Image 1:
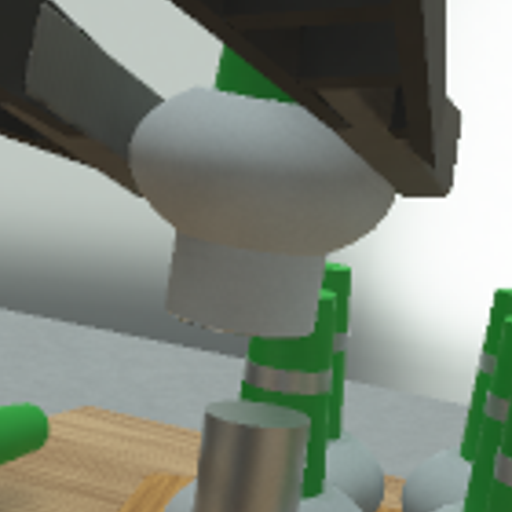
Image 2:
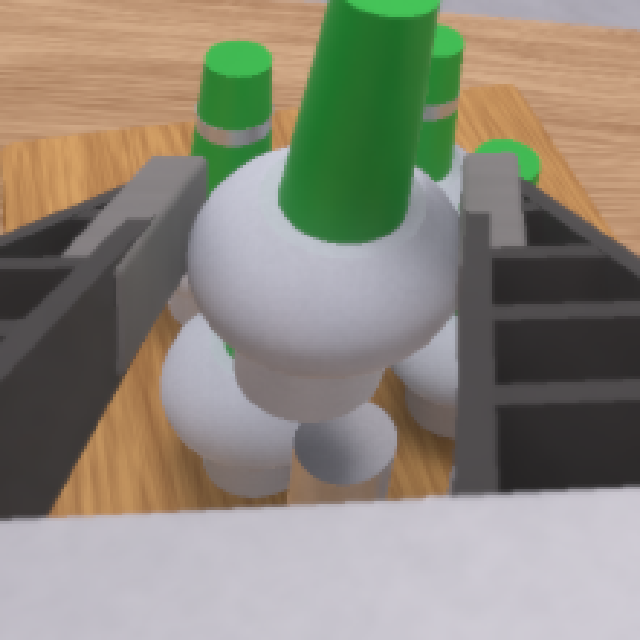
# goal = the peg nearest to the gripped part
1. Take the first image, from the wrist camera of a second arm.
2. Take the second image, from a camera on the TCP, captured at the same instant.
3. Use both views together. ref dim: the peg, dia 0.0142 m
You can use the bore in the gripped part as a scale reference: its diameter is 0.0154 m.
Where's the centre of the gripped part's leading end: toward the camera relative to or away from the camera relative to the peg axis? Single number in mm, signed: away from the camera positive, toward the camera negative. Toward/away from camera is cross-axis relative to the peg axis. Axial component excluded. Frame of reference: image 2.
3.6
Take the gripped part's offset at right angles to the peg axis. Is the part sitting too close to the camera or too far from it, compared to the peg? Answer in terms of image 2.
Too far
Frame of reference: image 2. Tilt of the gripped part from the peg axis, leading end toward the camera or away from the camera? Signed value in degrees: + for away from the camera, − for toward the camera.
1
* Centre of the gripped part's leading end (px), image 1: (239, 319)
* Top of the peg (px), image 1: (257, 413)
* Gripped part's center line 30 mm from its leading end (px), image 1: (275, 98)
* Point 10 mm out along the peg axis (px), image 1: (266, 340)
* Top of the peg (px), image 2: (346, 439)
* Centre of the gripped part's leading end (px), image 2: (310, 360)
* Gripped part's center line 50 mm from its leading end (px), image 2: (370, 71)
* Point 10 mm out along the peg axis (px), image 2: (353, 391)
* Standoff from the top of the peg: 11.3 mm
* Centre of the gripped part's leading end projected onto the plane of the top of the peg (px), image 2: (303, 415)
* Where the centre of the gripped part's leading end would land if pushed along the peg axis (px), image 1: (229, 400)
